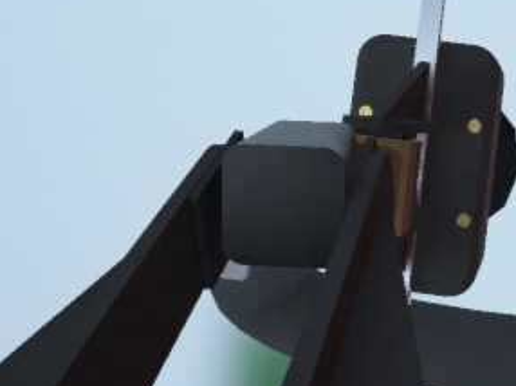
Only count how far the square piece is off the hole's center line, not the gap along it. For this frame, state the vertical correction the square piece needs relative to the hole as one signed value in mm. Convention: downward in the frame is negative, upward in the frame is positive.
-5.3 mm

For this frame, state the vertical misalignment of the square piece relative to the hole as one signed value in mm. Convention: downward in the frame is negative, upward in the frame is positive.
+5.3 mm

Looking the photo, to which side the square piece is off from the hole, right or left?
Left

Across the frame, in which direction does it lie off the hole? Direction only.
left

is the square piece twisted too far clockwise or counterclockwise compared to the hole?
counterclockwise

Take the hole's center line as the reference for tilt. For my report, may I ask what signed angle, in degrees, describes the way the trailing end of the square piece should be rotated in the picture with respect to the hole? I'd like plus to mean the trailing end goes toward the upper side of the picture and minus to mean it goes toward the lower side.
+4°

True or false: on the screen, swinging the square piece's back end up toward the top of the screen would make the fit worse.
False

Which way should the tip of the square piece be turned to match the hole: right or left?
Right
